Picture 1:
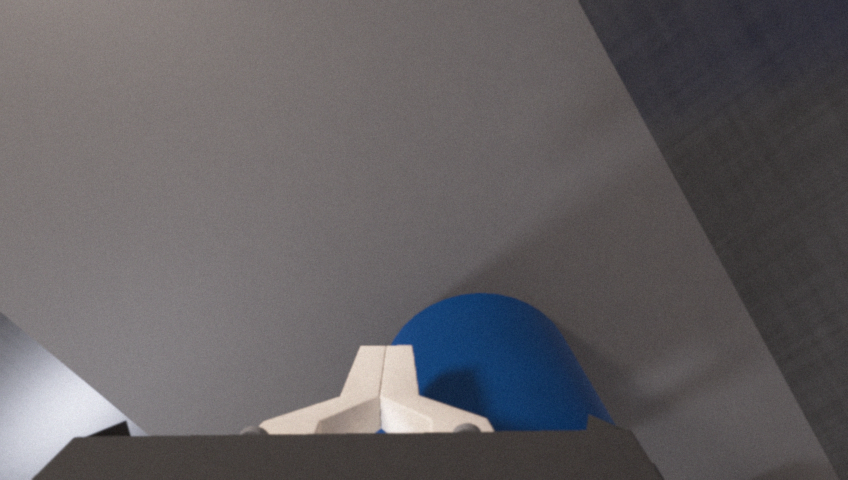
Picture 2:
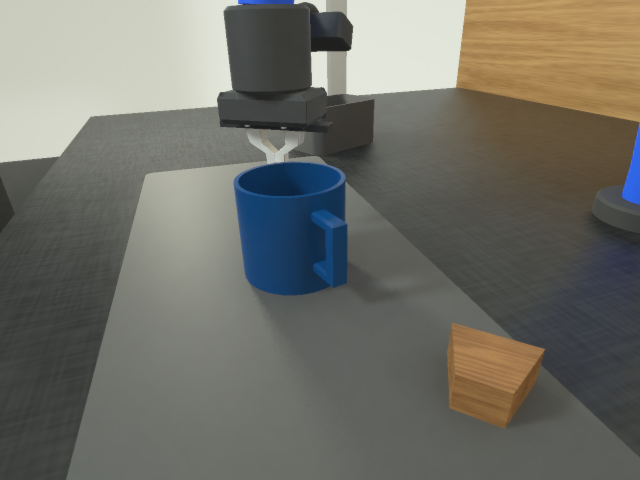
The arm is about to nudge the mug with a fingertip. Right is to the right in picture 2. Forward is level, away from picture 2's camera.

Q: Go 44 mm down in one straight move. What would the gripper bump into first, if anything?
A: The mug
